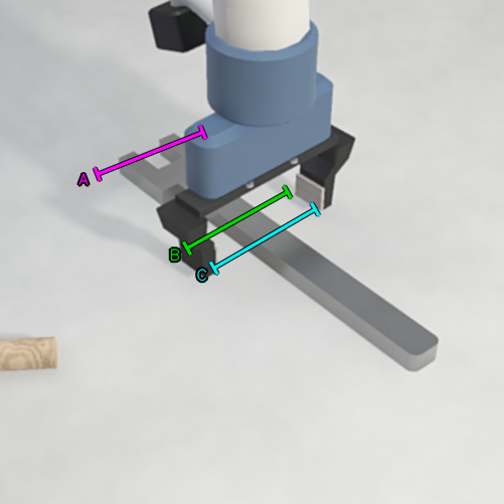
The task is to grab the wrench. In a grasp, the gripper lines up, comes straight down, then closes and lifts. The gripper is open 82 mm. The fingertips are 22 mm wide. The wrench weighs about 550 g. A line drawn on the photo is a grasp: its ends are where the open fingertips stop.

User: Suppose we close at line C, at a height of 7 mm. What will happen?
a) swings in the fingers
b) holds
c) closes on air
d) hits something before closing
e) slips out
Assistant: b
